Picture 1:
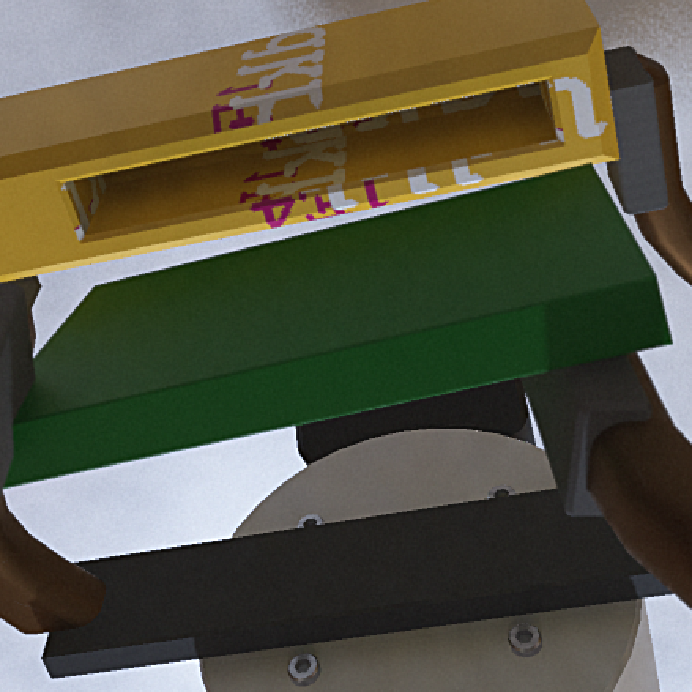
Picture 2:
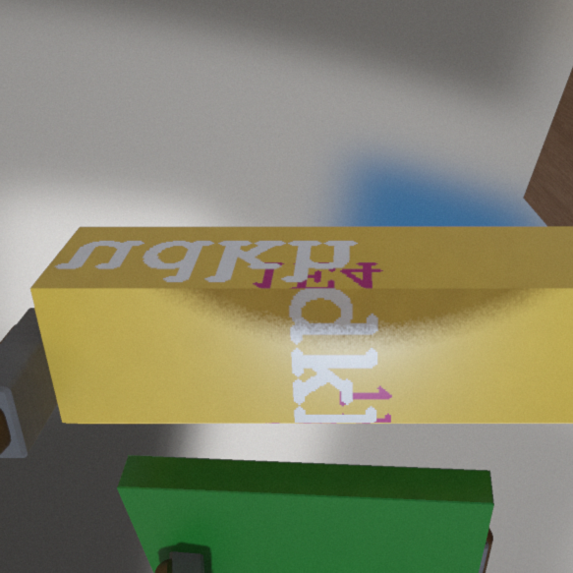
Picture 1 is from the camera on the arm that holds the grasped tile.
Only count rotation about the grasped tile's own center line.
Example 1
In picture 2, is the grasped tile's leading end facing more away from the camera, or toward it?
toward
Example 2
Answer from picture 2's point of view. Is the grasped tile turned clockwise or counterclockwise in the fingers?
clockwise
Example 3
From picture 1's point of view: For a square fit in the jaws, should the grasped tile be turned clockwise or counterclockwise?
clockwise
